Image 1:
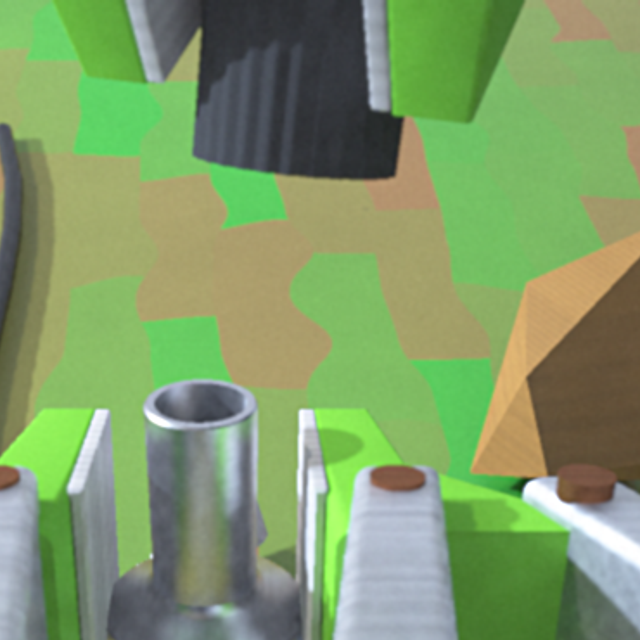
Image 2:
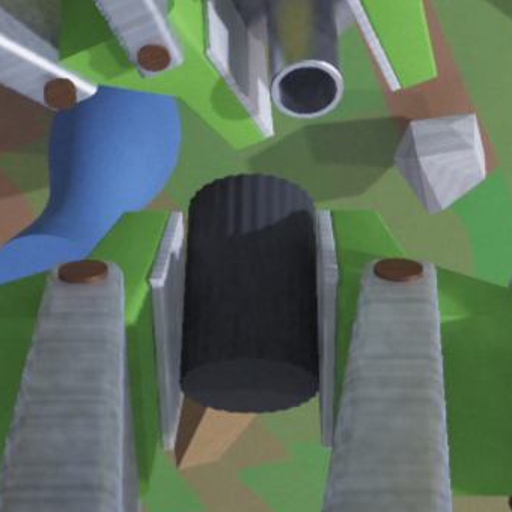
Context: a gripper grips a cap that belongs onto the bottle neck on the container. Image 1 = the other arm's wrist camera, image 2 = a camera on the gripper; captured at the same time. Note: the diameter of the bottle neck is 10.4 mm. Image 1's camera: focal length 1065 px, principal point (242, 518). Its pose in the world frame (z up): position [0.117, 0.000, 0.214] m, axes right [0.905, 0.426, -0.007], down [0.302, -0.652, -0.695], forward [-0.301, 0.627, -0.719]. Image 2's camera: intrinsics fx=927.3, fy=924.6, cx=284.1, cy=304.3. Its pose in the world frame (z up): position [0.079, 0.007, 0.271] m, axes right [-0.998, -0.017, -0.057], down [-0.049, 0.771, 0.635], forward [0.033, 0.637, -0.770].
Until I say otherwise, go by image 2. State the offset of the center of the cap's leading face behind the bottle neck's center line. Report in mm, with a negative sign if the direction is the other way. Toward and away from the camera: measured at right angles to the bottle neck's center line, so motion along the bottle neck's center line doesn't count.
0.9

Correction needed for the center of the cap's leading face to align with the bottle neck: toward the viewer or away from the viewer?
toward

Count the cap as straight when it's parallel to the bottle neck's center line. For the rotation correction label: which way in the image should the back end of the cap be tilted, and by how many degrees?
Right, 2°

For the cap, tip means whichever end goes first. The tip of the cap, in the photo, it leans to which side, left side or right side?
right

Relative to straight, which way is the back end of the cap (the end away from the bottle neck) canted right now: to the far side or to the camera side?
Far side

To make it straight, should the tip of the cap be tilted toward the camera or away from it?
The tip should be tilted 9° away from the camera.

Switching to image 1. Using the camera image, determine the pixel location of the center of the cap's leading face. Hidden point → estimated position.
(293, 164)

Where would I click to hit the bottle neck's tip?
(200, 402)

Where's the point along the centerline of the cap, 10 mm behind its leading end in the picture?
(309, 25)

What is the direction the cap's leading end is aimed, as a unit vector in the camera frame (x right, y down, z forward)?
[-0.09, 0.91, 0.41]

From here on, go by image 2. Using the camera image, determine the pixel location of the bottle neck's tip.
(306, 91)

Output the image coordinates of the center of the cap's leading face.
(252, 211)

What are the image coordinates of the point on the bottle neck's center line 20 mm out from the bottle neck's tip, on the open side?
(315, 193)

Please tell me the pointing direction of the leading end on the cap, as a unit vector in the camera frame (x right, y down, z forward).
[-0.01, -0.88, 0.48]

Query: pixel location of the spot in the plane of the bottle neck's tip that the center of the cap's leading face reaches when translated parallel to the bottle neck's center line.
(249, 99)

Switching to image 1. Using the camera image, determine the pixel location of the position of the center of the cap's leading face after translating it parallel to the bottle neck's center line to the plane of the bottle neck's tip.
(287, 413)

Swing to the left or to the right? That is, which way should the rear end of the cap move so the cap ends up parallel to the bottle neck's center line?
left

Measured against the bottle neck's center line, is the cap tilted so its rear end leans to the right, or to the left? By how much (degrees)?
5 degrees right
